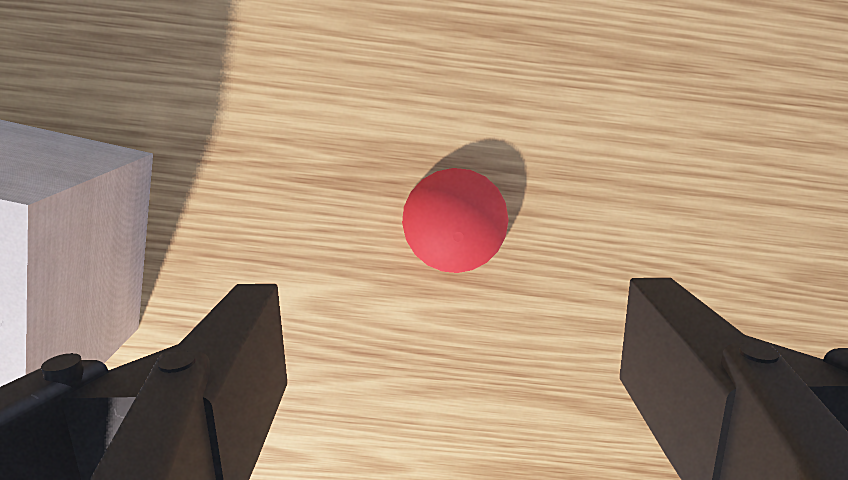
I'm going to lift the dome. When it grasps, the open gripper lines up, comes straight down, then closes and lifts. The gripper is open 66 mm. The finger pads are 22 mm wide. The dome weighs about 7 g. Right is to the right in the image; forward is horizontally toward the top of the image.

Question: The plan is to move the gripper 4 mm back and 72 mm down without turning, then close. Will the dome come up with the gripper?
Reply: No

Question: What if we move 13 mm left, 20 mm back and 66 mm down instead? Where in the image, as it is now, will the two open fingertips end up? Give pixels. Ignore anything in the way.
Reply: (291, 291) and (503, 288)

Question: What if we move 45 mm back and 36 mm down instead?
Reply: (324, 418) and (562, 414)

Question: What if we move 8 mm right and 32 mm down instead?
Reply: (343, 273) and (611, 269)

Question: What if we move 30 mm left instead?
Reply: (124, 336) and (467, 331)
